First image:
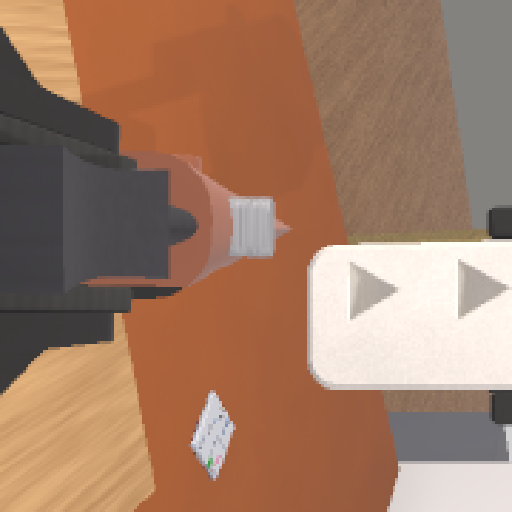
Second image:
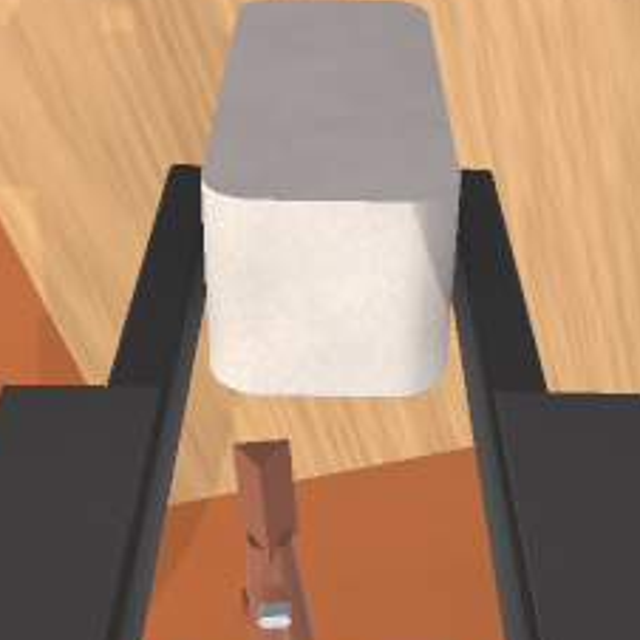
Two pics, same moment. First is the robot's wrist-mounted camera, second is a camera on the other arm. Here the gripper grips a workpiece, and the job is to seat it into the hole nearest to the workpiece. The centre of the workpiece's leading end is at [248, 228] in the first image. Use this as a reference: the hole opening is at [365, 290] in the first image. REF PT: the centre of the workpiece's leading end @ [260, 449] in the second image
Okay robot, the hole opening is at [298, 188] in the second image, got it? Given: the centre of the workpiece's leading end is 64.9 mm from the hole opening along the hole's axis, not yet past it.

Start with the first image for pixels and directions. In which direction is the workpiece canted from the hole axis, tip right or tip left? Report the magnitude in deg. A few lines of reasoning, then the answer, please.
Tip at [248, 228]
50 mm back along its center line: [135, 224]
If it were straight, that would be at [72, 183]
The difference has a component of 60.7 px right
At about 9.0 px/mm, that's 60.7 / 9.0 = 6.7 mm
Its back end leans asin(6.7 / 50) = 8° that way, so its tip points left
Final answer: 8° left

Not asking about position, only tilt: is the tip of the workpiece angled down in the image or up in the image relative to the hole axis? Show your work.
Tip at [248, 228]
50 mm back along its center line: [135, 224]
If it were straight, that would be at [72, 183]
The difference has a component of 41.5 px down in the image
At about 9.6 px/mm, that's 41.5 / 9.6 = 4.3 mm
Its back end leans asin(4.3 / 50) = 5° that way, so its tip points up in the image
Final answer: Up

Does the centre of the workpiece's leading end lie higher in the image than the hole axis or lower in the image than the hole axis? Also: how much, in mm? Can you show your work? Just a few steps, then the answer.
Tip at [248, 228], hole at [365, 290]
Gap along the axis ≈ 64.9 mm
Pushed straight in, it lands at [352, 254]
Its miss has a component of 36.3 px up in the image
Scale that way ≈ 4.37 px/mm
Offset = 36.3 / 4.37 = 8.3 mm
Final answer: 8.3 mm higher
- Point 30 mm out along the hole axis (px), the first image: [328, 286]
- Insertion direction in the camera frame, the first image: [0.14, 0.03, 0.99]
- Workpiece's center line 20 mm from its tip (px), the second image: [268, 527]
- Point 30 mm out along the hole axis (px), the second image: [298, 322]
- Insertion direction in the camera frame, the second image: [0.02, -0.87, -0.49]
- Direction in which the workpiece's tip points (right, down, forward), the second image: [-0.07, -0.93, -0.37]
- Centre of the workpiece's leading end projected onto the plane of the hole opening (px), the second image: [254, 180]
